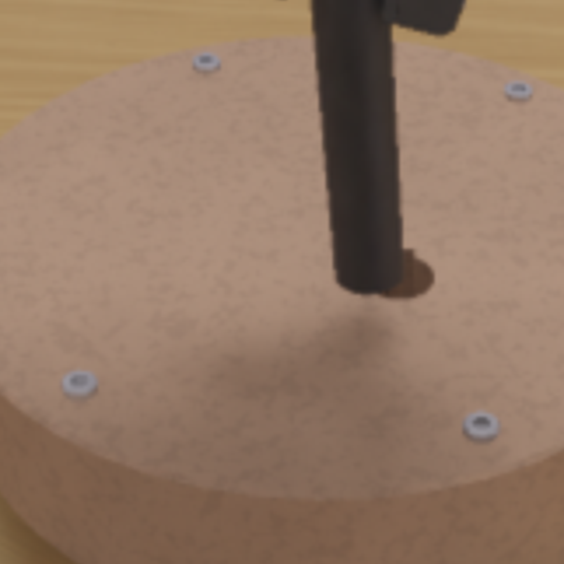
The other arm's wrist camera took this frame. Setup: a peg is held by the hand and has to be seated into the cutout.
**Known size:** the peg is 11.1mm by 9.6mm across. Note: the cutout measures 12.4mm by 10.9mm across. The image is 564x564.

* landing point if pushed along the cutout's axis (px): (368,329)
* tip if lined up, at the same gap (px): (399,225)
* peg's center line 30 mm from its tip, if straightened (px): (375,76)
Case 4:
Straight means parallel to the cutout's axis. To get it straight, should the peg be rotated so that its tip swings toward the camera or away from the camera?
Away from the camera
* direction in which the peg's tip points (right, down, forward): [0.05, 0.74, 0.67]
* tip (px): (369,277)
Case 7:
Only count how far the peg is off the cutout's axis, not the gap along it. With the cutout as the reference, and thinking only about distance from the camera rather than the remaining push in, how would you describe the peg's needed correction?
Further from the camera
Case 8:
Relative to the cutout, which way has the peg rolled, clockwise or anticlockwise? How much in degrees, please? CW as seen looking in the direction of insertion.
clockwise, 7 degrees
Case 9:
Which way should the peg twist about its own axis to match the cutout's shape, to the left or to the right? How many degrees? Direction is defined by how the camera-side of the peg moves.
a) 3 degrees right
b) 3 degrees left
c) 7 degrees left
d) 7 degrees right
d
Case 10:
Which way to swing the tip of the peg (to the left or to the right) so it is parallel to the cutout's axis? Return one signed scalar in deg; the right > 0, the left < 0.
-5
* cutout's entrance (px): (397,276)
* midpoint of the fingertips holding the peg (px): (338,2)
